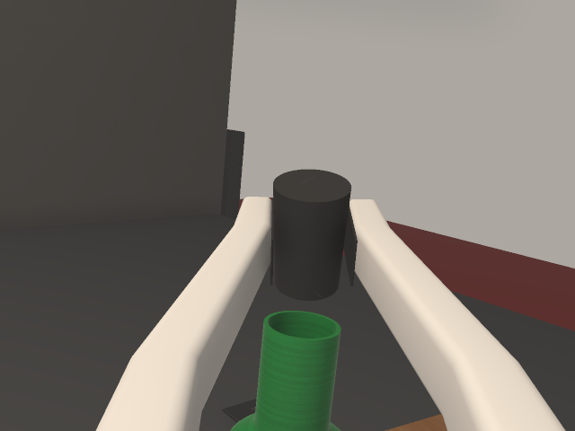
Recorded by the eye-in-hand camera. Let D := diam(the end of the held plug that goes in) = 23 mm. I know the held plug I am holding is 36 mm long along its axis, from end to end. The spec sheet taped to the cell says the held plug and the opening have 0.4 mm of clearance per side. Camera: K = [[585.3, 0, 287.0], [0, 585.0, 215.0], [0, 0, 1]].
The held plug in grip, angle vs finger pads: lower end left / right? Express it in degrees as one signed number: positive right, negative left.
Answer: 0

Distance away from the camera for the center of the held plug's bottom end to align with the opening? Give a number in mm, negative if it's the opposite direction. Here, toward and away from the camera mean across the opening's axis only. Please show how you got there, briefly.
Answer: Lower end at (306,281), opening at (302,324)
Gap along the axis ≈ 15.2 mm
Pushed straight in, it lands at (302,324)
Its miss has a component of 0.3 px away from the camera
Scale that way ≈ 1.06 px/mm
Offset = 0.3 / 1.06 = 0.3 mm
=> -0.3

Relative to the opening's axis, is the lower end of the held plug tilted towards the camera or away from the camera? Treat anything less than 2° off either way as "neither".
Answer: Away

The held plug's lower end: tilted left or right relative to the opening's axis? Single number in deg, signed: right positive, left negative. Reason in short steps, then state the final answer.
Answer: Lower end at (306,281)
30 mm back along its center line: (311,202)
If it were straight, that would be at (315,194)
The difference has a component of 3.8 px left
At about 3.1 px/mm, that's 3.8 / 3.1 = 1.2 mm
Its rear end leans asin(1.2 / 30) = 2° that way, so its lower end points right
=> 2

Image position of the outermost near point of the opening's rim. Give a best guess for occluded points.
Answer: (300,337)

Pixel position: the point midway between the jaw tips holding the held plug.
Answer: (309,219)

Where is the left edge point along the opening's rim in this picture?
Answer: (268,320)

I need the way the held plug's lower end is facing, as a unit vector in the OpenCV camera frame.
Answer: [-0.03, 0.88, 0.47]

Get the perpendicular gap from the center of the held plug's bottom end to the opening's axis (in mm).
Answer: 0.3 mm
